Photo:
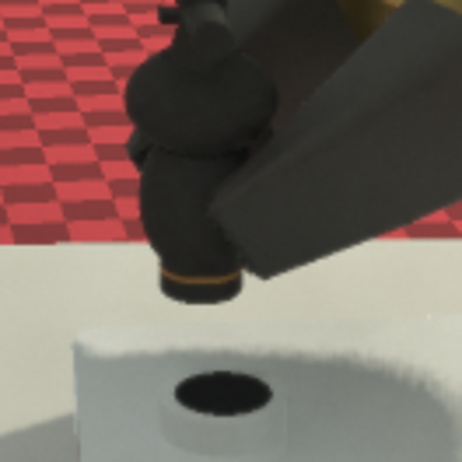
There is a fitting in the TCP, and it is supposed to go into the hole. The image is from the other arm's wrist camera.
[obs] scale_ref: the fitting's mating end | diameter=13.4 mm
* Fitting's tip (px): (201, 288)
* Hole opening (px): (223, 393)
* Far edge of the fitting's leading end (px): (201, 272)
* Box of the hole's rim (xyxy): [174, 371, 272, 416]
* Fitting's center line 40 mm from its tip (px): (201, 38)
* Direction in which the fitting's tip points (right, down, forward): [-0.03, 0.85, 0.53]
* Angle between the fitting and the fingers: 58°
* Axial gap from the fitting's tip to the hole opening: 11 mm
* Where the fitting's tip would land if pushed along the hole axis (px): (201, 349)

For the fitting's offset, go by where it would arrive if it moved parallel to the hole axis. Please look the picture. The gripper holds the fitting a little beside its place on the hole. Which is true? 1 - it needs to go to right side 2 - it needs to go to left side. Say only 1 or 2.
1

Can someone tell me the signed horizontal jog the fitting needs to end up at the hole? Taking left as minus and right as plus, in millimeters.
+4 mm

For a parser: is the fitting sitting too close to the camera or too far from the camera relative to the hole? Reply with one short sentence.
It is too far from the camera.

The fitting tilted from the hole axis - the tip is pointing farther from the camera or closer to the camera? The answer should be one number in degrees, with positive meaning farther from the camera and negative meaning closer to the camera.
0
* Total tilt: 0°
